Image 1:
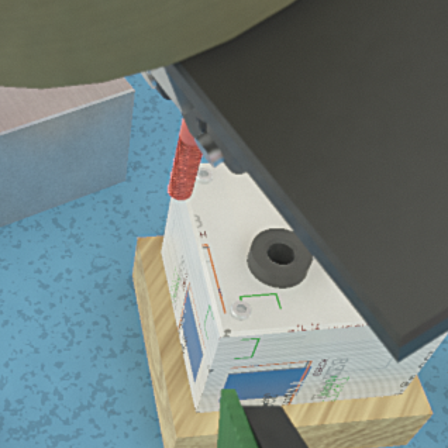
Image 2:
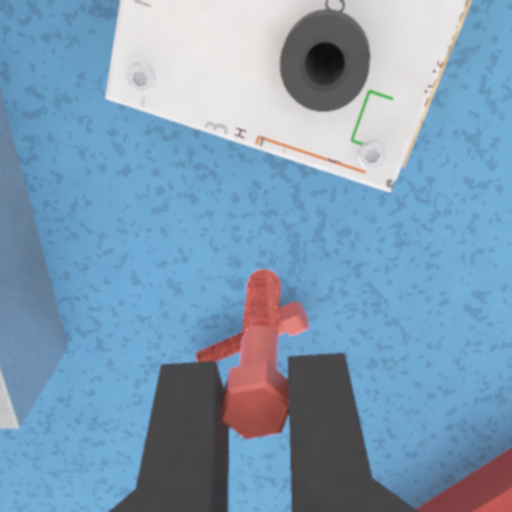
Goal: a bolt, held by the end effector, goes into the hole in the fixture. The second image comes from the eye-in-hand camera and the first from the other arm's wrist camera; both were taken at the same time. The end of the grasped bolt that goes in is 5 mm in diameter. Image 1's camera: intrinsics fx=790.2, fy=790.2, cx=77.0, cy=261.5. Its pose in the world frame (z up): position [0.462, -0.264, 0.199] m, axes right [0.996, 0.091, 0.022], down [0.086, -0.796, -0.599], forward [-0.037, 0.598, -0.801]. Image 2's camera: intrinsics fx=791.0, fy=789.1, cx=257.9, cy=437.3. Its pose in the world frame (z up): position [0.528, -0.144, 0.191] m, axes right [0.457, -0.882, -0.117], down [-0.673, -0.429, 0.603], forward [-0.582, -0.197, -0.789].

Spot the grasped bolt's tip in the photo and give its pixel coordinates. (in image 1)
[180, 191]

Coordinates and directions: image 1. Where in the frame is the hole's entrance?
[281, 251]

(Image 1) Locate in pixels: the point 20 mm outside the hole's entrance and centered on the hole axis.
[304, 191]

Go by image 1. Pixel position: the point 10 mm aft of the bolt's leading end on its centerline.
[187, 158]

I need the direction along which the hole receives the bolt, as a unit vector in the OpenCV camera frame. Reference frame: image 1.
[-0.02, 0.60, 0.80]

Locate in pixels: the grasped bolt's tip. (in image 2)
[263, 283]

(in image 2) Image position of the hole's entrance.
[324, 65]

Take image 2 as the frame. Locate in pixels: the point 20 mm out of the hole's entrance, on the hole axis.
[316, 99]

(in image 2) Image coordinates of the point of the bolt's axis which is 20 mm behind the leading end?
[259, 355]

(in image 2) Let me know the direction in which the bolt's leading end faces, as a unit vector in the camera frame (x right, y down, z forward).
[0.04, -0.62, 0.78]

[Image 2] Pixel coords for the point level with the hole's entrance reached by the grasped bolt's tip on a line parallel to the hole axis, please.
[279, 222]

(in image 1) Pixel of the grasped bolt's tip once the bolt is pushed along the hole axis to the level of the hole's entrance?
[166, 262]

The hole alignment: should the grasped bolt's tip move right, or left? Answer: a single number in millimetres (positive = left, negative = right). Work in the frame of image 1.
-23

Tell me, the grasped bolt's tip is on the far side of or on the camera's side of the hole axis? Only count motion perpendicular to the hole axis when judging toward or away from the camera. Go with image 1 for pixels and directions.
camera's side

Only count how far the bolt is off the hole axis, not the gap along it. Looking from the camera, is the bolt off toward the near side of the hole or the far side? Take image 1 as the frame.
Near side

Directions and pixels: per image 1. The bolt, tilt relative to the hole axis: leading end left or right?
left

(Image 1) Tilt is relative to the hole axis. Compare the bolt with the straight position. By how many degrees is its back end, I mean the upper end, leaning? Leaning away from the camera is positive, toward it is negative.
-4°

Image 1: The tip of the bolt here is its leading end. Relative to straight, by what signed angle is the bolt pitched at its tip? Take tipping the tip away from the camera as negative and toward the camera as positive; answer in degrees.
-4°

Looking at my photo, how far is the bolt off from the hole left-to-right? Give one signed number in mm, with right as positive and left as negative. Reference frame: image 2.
-1 mm

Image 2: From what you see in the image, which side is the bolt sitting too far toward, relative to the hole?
The left

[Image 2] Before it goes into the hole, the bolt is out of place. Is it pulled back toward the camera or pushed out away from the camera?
Pushed out

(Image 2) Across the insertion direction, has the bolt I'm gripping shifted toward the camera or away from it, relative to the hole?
It has shifted away from the camera.
